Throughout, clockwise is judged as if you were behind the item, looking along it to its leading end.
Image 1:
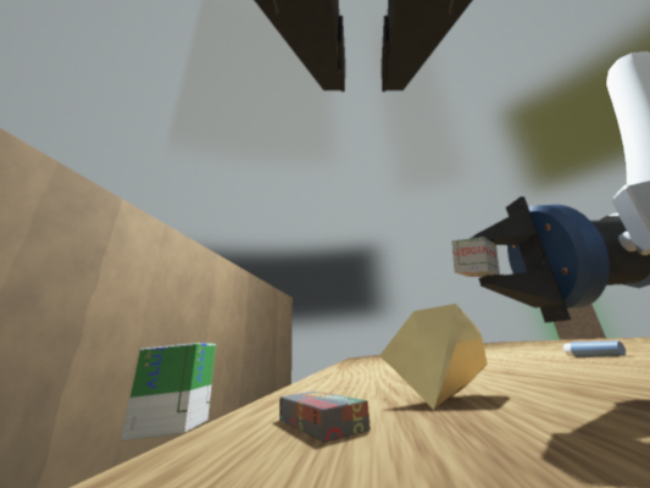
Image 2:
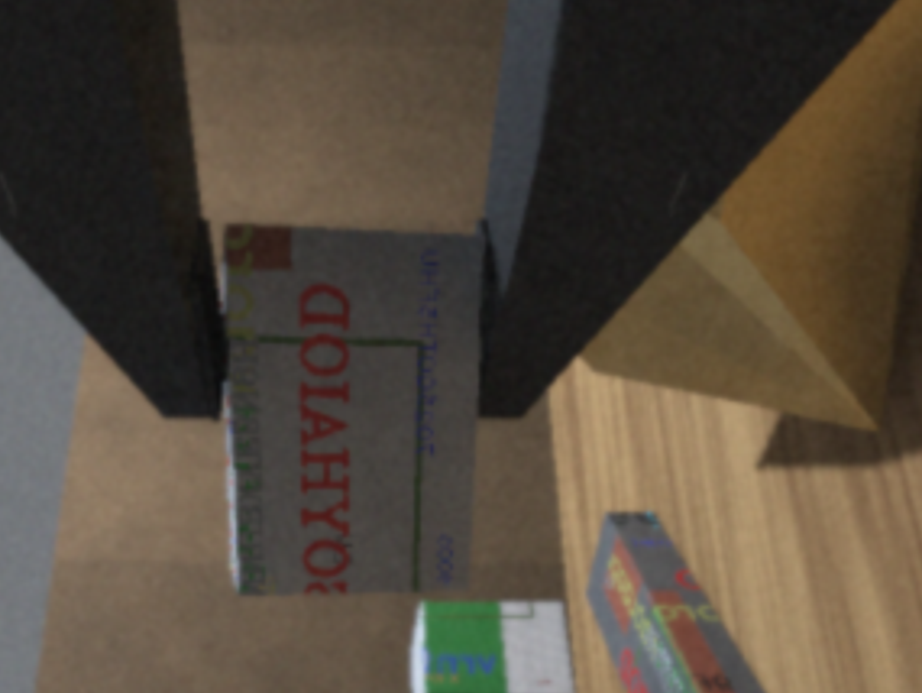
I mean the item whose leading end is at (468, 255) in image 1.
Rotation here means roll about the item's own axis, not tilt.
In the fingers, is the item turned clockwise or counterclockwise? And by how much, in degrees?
counterclockwise, 9°
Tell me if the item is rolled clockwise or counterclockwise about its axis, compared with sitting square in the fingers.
counterclockwise
